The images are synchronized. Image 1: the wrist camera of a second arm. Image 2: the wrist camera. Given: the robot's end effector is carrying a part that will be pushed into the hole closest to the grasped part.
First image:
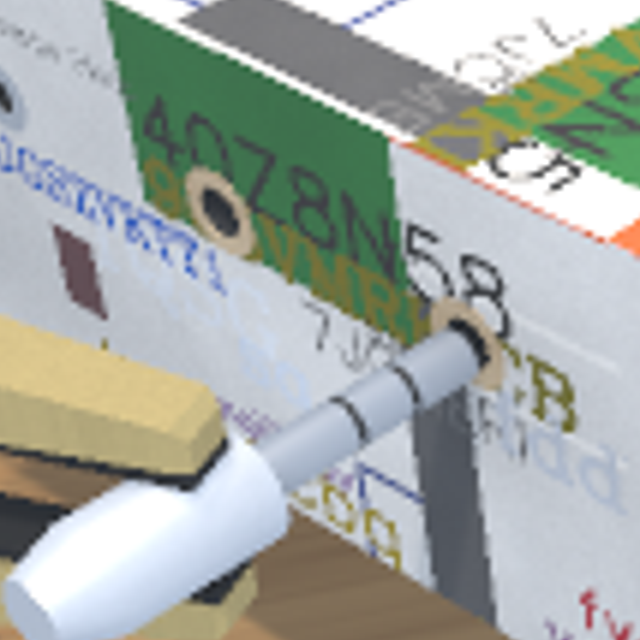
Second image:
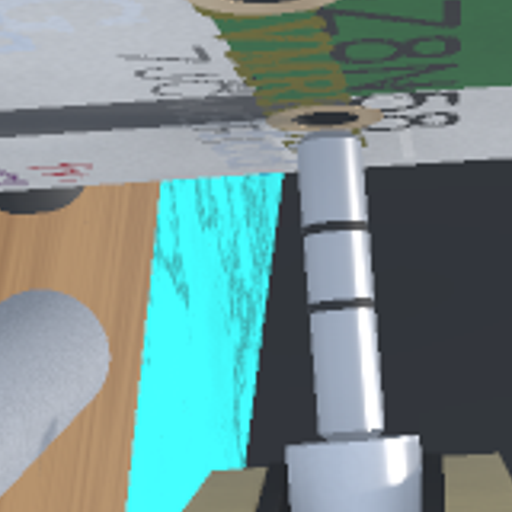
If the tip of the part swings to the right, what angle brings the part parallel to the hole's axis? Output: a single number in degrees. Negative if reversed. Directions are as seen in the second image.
1
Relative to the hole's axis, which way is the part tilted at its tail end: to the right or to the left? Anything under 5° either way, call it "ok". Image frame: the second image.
ok
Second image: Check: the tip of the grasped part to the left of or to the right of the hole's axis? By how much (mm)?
0.2 mm right
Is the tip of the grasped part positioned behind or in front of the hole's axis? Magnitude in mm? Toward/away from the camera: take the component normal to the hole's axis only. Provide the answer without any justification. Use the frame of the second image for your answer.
0.7 mm behind
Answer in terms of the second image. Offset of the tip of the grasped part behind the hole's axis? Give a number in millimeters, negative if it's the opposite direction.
0.7
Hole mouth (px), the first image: (468, 343)
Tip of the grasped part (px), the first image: (462, 351)
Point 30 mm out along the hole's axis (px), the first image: (252, 480)
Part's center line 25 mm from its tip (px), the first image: (284, 461)
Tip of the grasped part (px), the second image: (328, 134)
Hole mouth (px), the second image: (325, 118)
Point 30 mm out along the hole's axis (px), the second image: (343, 426)
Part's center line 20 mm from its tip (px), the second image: (344, 337)
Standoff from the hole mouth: 1.4 mm
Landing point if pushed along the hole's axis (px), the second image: (327, 120)
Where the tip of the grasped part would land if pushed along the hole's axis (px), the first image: (472, 345)
